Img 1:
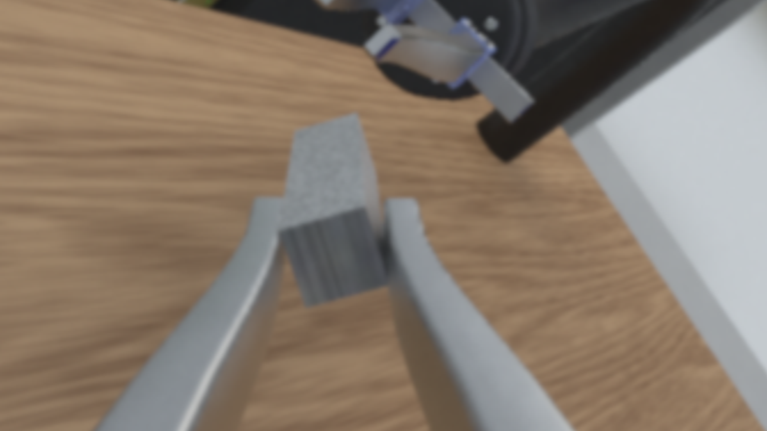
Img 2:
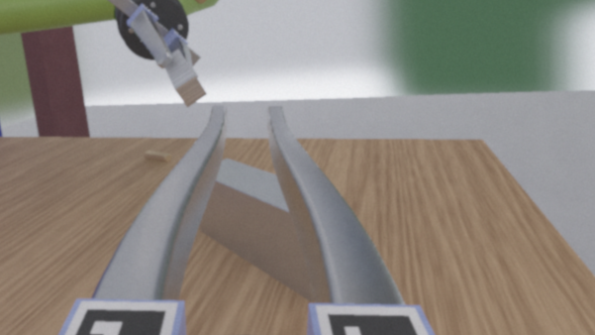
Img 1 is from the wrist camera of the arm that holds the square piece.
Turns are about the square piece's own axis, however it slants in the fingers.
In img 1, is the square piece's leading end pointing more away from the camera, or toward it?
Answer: away

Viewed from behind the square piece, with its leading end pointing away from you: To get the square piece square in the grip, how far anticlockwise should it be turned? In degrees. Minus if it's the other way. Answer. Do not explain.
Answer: -17

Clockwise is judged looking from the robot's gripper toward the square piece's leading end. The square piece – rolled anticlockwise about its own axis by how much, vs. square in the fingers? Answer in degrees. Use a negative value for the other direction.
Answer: +17

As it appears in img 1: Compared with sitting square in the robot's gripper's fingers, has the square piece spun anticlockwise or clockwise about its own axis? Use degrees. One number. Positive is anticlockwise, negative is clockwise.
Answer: +17
